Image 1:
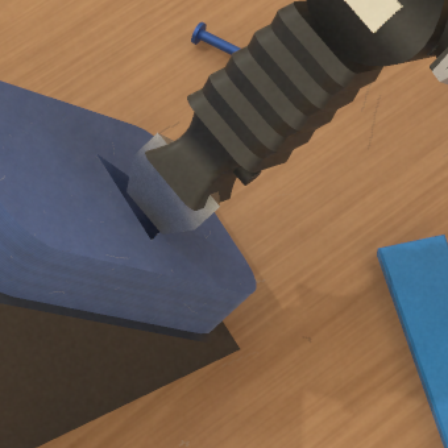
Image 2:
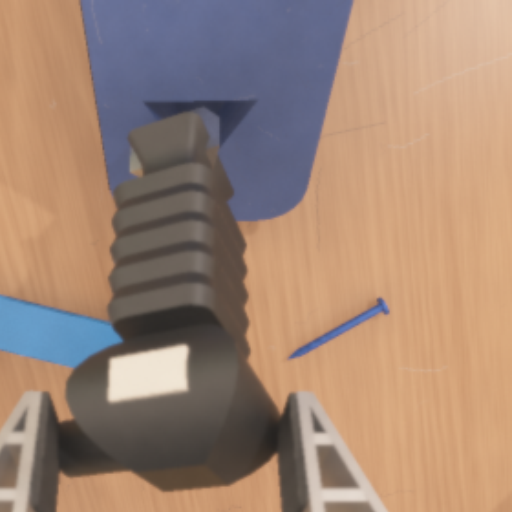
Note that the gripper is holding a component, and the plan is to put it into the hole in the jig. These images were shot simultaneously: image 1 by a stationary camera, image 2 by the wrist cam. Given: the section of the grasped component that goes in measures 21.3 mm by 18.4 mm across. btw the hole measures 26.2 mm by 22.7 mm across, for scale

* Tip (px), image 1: [150, 211]
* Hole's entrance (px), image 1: [142, 201]

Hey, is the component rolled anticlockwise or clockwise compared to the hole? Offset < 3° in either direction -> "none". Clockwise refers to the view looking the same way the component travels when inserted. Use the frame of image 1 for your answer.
Anticlockwise

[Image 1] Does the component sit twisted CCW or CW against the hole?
It sits twisted 21° CCW.
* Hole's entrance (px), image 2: [199, 127]

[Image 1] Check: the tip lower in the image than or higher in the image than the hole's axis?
Lower

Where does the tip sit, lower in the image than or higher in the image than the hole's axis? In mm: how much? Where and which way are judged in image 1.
2.7 mm lower
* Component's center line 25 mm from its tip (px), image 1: [228, 138]
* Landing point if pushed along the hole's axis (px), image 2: [183, 124]
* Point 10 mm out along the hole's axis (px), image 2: [200, 160]
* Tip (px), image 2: [183, 126]
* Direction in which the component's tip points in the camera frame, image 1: [-0.69, 0.64, 0.34]
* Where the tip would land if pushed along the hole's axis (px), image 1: [147, 213]

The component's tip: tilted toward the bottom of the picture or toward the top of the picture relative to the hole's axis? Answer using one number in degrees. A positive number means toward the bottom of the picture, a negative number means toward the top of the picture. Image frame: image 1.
-1

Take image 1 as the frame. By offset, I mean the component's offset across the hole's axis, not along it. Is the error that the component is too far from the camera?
No
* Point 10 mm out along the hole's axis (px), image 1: [173, 172]
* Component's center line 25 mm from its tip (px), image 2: [183, 212]

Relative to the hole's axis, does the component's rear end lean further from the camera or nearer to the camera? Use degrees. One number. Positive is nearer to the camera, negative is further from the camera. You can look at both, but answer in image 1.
0

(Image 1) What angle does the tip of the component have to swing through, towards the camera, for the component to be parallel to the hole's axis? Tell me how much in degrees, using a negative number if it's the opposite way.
0

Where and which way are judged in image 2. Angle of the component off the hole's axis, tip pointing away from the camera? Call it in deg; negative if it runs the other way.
-1
